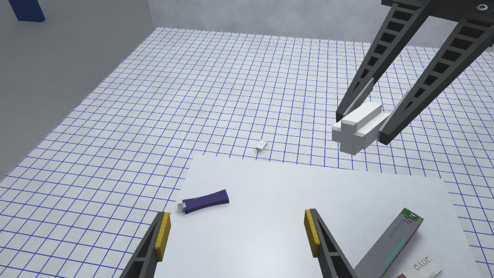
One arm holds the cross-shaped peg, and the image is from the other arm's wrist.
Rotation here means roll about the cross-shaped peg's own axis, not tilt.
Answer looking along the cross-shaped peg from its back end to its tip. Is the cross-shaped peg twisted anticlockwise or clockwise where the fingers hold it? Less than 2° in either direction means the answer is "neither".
Clockwise

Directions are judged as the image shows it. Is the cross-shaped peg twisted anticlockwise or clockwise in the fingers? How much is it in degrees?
Anticlockwise, 13°
